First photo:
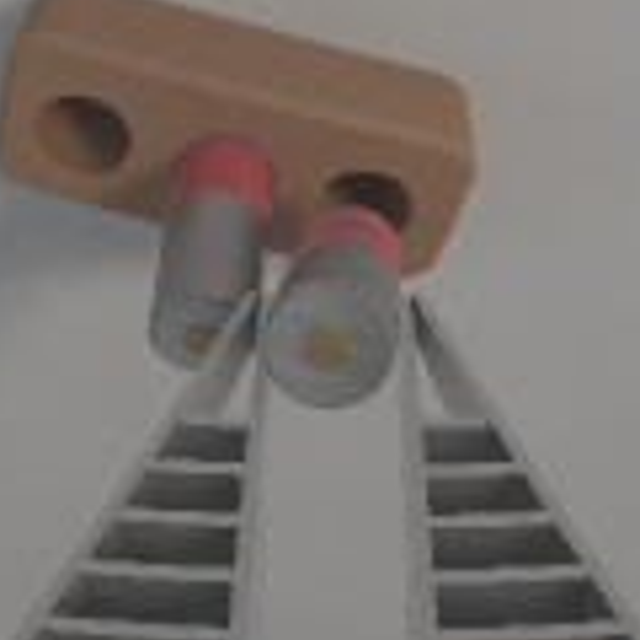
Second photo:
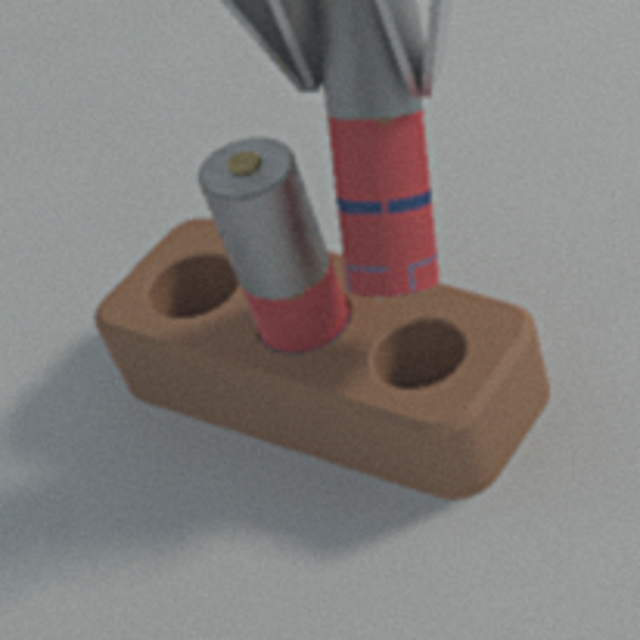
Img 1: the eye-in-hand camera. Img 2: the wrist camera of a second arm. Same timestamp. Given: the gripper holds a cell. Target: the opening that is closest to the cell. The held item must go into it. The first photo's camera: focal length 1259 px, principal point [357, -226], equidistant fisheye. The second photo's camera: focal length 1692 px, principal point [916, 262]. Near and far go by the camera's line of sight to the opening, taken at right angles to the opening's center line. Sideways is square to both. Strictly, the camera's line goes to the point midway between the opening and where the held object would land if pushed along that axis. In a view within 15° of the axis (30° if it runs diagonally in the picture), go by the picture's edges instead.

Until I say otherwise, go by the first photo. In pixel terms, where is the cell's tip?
[350, 254]

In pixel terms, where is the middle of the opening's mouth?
[362, 211]

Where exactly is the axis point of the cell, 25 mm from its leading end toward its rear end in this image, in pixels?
[340, 293]

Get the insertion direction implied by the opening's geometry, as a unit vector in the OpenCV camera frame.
[-0.01, -0.34, 0.94]

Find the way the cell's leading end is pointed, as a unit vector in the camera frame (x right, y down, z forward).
[0.04, 0.18, 0.98]

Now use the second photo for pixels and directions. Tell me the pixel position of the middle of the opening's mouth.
[418, 352]

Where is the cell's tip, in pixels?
[393, 286]

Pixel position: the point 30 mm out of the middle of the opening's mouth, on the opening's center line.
[377, 221]

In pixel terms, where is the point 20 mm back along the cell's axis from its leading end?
[380, 162]

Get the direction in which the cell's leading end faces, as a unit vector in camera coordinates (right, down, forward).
[0.02, 0.96, 0.26]

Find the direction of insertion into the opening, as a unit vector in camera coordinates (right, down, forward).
[0.00, 0.70, 0.72]

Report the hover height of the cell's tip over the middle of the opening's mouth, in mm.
13.0

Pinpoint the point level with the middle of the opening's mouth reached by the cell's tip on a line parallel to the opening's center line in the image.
[411, 340]

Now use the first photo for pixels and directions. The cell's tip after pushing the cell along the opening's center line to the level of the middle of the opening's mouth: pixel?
[350, 198]

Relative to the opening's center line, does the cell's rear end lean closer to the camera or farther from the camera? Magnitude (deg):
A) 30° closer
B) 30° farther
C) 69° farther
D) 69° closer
A

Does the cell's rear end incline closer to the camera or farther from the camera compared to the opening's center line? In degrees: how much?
30° closer

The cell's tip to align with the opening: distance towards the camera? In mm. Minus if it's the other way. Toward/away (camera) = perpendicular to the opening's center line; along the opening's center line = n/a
-2.6

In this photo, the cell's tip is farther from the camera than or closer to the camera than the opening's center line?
closer

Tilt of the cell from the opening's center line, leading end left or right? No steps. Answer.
right

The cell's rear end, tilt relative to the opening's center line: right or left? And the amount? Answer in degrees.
3° left

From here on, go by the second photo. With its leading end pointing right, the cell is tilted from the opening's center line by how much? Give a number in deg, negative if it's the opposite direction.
-11

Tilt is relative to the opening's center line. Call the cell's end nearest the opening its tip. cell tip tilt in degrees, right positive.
-11
